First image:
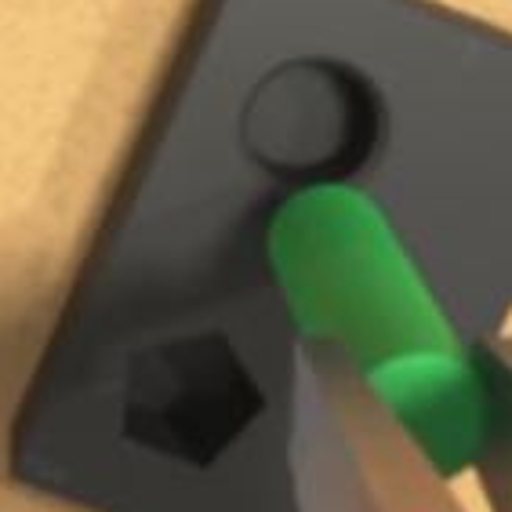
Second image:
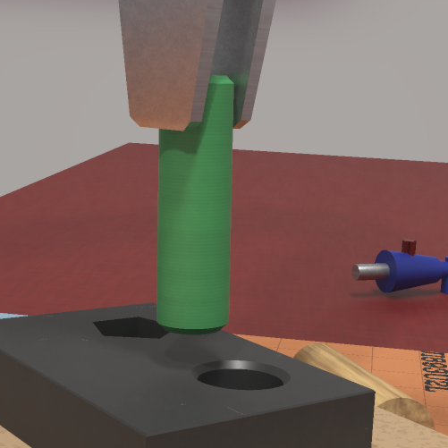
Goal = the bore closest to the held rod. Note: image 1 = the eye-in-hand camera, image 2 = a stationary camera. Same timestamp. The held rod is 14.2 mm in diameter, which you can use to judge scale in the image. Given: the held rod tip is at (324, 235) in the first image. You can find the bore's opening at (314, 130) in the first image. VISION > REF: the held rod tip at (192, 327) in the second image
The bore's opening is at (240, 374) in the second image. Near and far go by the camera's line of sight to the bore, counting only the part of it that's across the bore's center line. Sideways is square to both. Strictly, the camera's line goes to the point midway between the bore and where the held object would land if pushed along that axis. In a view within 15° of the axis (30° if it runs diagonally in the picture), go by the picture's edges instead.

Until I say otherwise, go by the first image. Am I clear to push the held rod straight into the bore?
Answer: Not yet. Swing the held rod's rear end 2 degrees toward the camera, pivoting on its leading end. Move the held rod 5.4 mm right and 9.9 mm toward the camera. Then slide it straight in.
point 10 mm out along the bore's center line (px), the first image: (329, 154)
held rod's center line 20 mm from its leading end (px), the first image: (358, 303)
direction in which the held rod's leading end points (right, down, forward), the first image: [-0.01, -0.23, 0.97]
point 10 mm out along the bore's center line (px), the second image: (243, 323)
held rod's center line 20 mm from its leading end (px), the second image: (194, 226)
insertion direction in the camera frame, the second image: [-0.06, 0.99, 0.11]
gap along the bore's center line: 7.2 mm
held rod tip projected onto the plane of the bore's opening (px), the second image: (190, 363)
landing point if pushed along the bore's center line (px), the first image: (313, 216)
